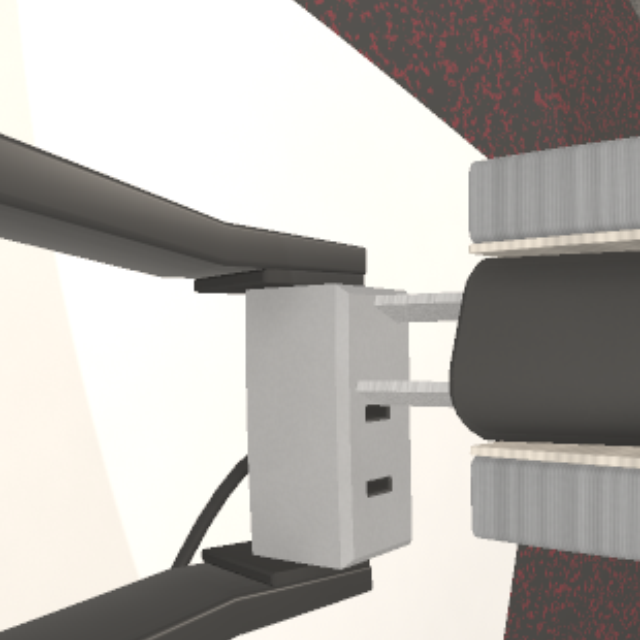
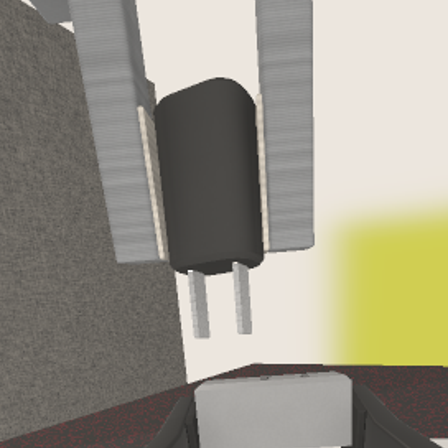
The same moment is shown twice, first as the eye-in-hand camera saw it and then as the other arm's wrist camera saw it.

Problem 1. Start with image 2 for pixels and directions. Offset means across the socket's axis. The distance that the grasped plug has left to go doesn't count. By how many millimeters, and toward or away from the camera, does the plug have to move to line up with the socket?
19.6 mm away from the camera.
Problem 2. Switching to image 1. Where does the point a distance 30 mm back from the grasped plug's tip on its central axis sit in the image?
(575, 349)
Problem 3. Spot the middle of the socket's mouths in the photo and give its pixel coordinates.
(378, 449)
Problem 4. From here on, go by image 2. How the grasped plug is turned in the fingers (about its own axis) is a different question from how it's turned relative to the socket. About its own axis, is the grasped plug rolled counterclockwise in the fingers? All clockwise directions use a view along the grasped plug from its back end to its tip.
no
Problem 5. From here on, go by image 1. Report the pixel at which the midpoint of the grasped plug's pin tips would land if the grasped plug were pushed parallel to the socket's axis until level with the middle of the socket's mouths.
(303, 351)
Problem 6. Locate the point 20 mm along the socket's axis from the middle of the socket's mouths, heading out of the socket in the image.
(483, 455)
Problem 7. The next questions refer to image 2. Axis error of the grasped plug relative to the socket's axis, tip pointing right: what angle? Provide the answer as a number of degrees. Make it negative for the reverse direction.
0.0
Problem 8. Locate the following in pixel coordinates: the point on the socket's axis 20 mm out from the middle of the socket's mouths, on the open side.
(281, 311)
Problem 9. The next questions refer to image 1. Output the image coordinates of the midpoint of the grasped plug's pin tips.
(375, 350)
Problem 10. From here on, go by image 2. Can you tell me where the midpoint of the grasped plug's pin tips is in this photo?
(223, 336)
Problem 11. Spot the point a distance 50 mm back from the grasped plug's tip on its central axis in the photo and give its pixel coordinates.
(205, 117)
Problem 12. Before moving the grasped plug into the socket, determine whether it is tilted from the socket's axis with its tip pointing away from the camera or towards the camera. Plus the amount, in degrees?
towards, 0.6 deg
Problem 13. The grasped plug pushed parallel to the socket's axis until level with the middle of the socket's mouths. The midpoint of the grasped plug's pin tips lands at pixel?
(227, 386)
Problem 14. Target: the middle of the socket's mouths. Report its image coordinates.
(284, 377)
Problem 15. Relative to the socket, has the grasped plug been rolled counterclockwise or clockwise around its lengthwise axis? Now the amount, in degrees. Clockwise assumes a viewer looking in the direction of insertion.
clockwise, 21.4 deg
